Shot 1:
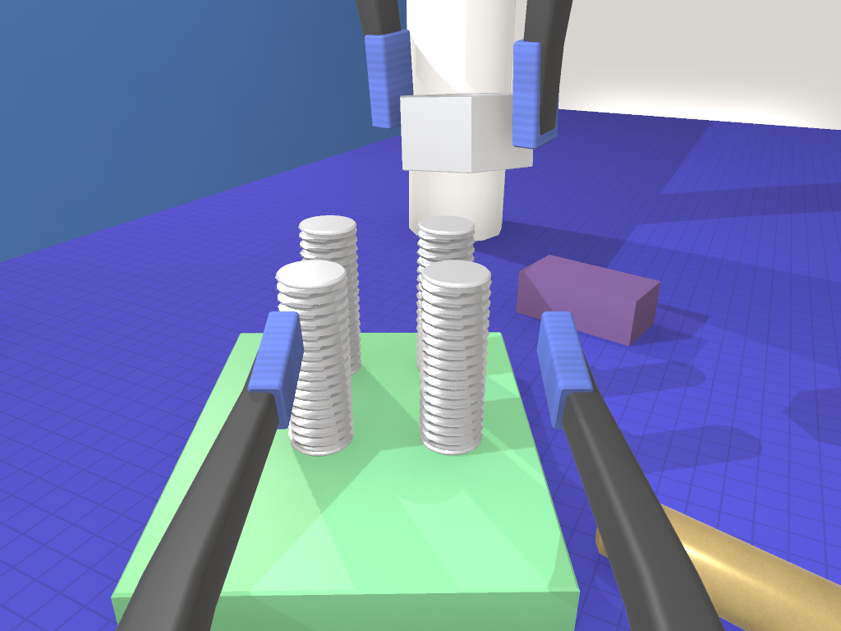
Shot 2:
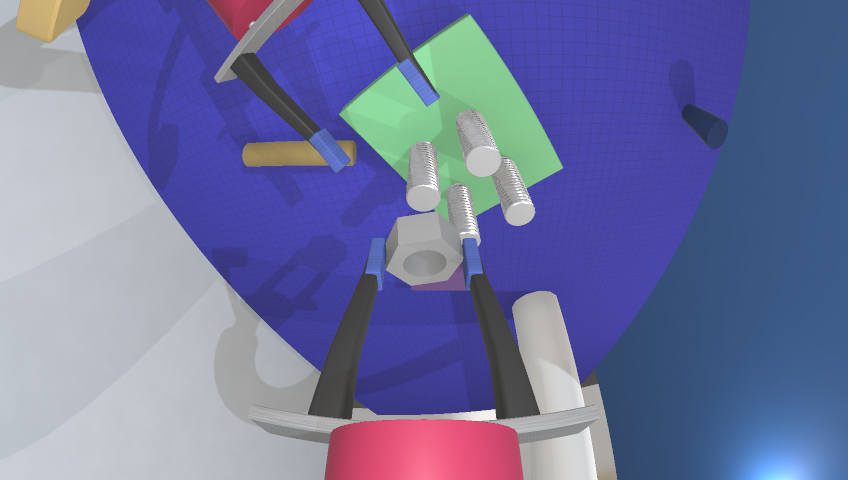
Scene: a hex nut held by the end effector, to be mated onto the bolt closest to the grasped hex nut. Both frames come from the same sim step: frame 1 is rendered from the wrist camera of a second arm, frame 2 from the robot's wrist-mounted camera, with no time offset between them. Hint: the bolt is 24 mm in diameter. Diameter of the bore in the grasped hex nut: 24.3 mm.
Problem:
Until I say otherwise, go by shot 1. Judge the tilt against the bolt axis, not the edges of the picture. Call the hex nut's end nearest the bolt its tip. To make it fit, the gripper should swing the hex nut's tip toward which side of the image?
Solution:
Left

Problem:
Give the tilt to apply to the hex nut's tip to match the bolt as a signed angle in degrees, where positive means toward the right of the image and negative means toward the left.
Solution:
-2°

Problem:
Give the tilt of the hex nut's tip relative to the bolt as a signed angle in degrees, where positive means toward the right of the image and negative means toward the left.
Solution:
+2°

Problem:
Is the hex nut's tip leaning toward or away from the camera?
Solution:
It's leaning toward the camera.

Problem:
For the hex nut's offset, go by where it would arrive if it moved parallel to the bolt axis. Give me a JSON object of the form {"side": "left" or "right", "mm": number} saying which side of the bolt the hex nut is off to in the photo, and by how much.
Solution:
{"side": "right", "mm": 1}
